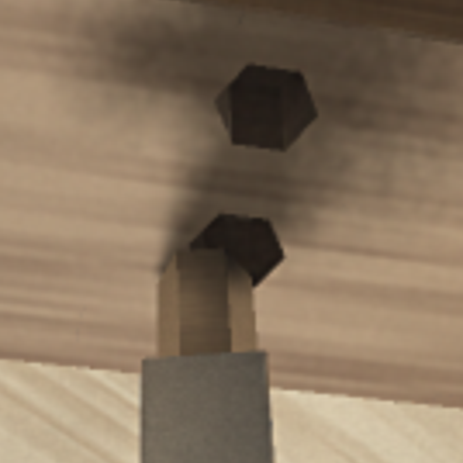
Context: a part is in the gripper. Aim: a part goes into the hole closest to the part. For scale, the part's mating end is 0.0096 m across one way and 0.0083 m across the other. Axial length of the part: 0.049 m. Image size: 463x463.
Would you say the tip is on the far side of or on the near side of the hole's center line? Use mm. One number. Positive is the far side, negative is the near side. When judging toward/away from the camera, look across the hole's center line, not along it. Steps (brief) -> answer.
Tip at [204, 278], hole at [237, 251]
Gap along the axis ≈ 0.3 mm
Pushed straight in, it lands at [204, 276]
Its miss has a component of 23.8 px to the far side
Scale that way ≈ 8.09 px/mm
Offset = 23.8 / 8.09 = 2.9 mm
Answer: 2.9
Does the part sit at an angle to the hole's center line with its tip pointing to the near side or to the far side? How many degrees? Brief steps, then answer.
If it were straight, the part would be seen about 37° from end-on
It's seen about 39° from end-on
Its rear end leans 39 - 37 = 2° to the far side, so its tip points to the near side
Answer: Near side, 2°
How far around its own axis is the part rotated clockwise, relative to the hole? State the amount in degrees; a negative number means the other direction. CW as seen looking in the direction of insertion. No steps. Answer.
-14
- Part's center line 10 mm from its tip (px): [207, 344]
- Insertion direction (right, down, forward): [-0.08, -0.71, 0.70]
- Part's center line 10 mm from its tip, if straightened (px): [206, 342]
